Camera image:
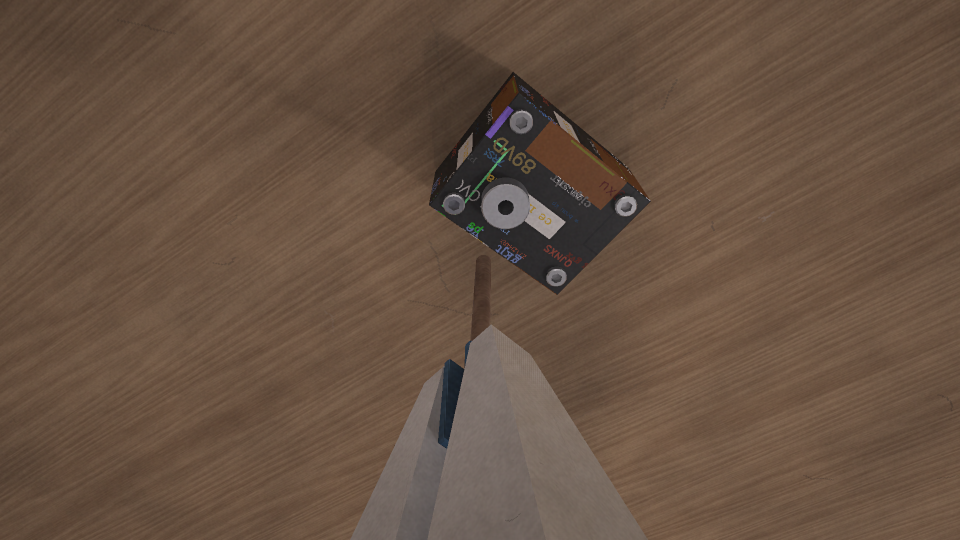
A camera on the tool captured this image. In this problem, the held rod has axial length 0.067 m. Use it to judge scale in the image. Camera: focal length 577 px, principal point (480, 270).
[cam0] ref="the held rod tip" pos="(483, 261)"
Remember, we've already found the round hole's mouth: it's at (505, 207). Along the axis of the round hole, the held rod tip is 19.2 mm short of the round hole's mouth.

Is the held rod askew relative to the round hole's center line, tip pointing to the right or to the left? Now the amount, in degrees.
right, 1°

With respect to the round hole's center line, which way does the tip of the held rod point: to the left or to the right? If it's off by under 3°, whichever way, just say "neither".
neither
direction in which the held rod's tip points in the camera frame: [0.02, -0.43, 0.90]

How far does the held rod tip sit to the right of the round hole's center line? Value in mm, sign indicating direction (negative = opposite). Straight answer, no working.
-7.0

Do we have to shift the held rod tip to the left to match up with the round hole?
no
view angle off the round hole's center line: 23°
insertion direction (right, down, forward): [0.00, -0.49, 0.87]

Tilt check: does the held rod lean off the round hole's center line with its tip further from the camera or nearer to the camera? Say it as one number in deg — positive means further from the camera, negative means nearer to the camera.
4
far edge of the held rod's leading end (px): (484, 268)
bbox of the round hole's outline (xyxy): [497, 200, 513, 215]

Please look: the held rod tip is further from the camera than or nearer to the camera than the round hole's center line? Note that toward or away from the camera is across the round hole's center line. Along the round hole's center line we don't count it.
further

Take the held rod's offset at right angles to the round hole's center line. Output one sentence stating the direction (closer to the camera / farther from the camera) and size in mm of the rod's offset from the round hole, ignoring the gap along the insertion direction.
The rod is 7.0 mm farther from the camera.
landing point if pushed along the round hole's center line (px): (483, 230)
